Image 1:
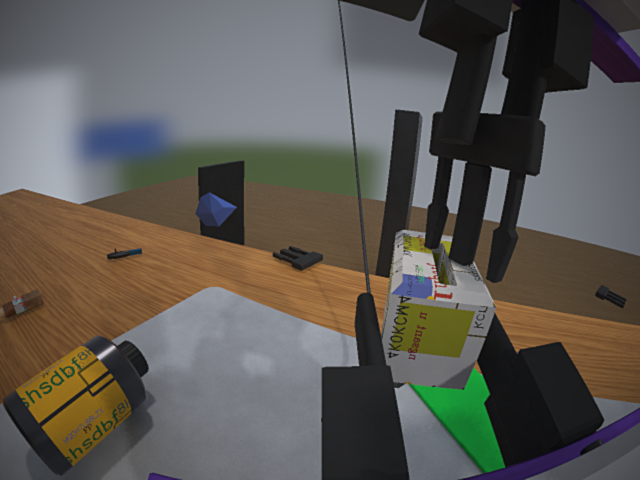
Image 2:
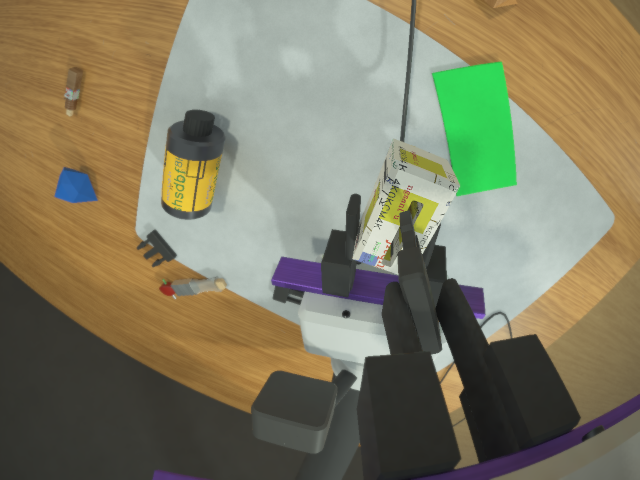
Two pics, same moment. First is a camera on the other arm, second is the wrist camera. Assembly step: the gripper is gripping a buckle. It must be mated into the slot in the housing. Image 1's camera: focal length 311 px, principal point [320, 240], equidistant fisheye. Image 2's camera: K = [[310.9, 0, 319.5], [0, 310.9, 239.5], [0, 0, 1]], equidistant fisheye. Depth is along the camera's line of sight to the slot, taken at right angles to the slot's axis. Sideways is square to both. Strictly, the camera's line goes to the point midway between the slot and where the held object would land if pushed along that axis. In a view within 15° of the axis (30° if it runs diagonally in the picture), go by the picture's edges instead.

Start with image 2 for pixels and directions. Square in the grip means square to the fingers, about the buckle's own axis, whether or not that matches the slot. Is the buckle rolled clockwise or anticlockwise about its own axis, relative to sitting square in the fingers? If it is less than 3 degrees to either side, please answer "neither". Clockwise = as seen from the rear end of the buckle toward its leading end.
anticlockwise
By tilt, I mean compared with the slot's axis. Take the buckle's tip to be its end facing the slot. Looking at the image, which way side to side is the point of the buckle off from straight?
Left
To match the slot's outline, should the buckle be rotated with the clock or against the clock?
with
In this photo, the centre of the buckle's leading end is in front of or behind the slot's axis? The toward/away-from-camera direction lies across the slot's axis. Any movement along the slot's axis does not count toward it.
behind
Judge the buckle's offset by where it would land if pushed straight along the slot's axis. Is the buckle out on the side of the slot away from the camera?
Yes
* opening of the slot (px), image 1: [441, 259]
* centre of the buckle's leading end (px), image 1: [460, 262]
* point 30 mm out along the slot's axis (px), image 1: [457, 160]
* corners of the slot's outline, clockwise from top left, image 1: [429, 240], [443, 242], [457, 286], [438, 283]
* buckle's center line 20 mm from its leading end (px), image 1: [473, 197]
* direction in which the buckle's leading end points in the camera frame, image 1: [-0.08, 0.95, 0.32]
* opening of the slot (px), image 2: [401, 235]
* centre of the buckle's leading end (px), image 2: [413, 242]
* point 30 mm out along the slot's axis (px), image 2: [402, 285]
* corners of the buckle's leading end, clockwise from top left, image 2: [398, 212], [409, 209], [426, 268], [416, 270]
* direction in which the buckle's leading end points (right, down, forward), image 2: [0.17, -0.54, 0.82]
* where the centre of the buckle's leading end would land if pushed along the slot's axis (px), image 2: [413, 241]
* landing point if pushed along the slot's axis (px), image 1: [460, 263]
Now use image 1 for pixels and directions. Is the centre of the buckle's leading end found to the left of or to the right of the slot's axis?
right
